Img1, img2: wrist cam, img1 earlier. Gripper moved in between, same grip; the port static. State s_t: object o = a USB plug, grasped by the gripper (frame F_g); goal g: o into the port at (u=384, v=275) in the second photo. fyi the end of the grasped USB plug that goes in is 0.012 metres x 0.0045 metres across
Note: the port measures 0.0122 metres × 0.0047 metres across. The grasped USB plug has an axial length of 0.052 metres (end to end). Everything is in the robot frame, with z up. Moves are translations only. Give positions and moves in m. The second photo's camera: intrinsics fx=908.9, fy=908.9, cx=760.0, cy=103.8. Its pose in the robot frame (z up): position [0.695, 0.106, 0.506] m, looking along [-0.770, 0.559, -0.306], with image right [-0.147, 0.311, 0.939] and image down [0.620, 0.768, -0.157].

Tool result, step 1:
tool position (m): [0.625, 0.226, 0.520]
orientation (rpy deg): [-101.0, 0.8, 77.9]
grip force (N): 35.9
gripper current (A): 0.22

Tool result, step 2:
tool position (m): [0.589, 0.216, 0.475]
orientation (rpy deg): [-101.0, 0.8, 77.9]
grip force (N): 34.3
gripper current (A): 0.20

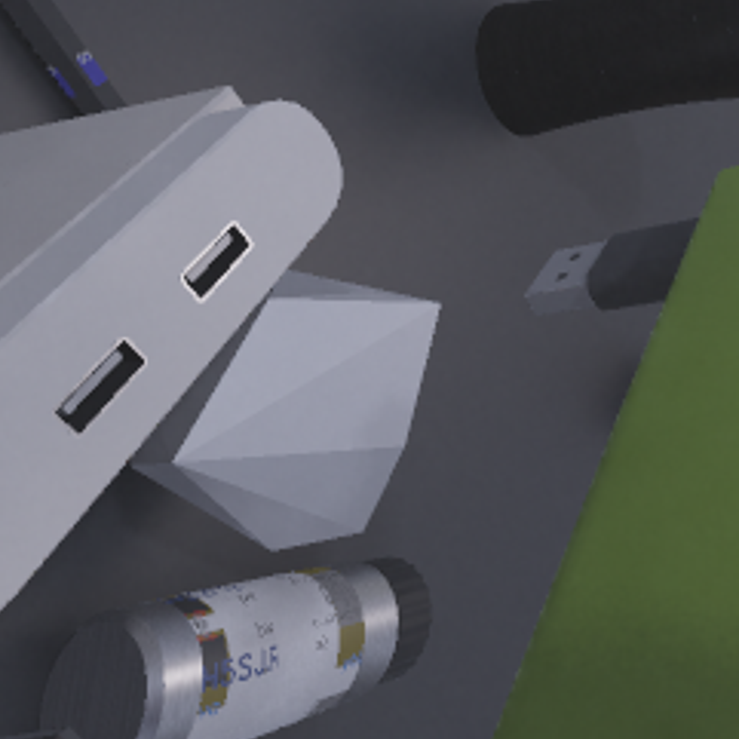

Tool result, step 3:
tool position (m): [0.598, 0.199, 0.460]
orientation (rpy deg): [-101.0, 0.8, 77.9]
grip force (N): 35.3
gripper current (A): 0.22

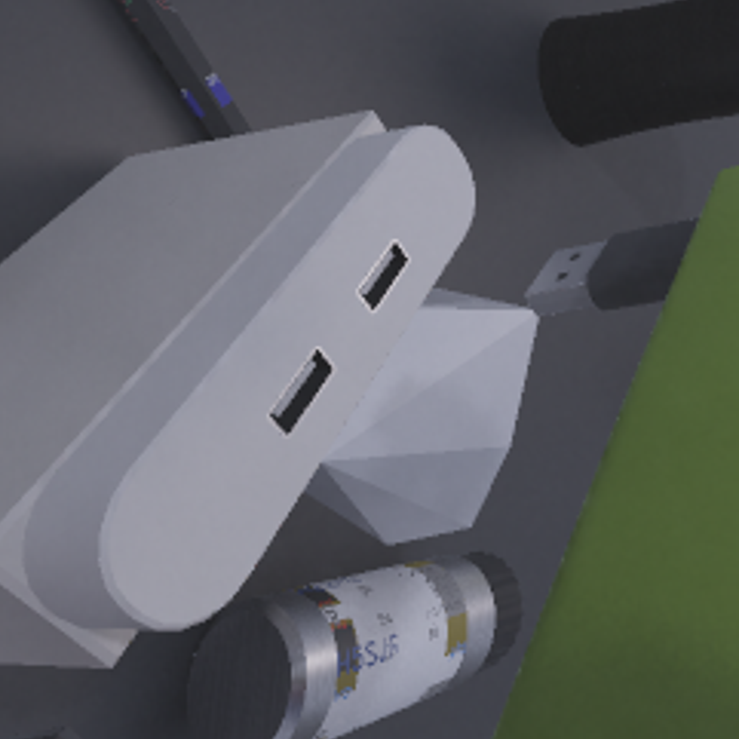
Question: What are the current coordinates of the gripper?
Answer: [0.598, 0.199, 0.460]
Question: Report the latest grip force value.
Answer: 35.3 N
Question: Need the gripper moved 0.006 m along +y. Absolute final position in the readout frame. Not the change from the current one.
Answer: [0.598, 0.205, 0.460]
